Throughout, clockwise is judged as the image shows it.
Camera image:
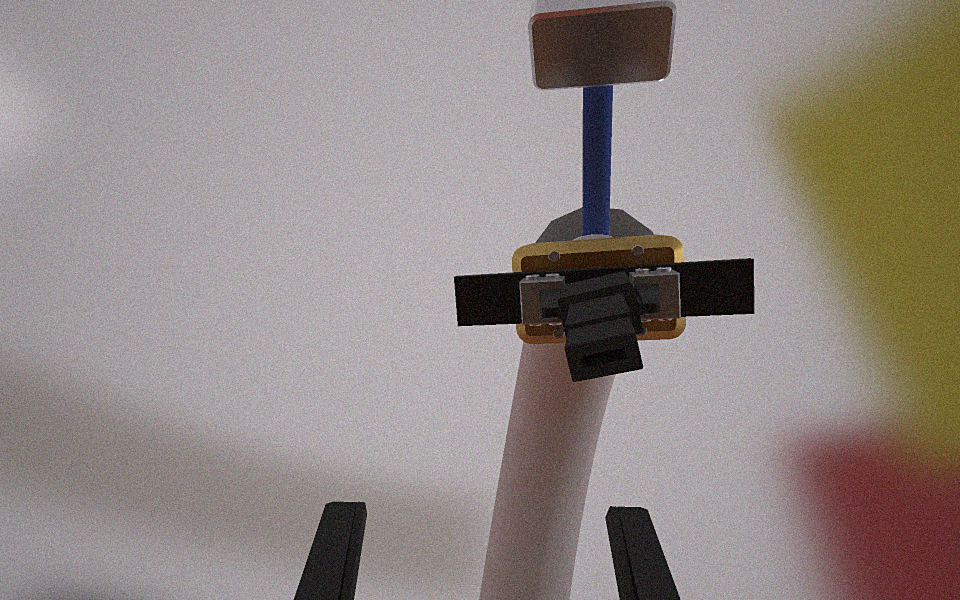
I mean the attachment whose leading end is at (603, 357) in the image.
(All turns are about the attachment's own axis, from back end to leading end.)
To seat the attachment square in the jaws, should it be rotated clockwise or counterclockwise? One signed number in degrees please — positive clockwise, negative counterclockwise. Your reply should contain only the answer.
10

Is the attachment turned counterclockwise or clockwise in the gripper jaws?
Counterclockwise
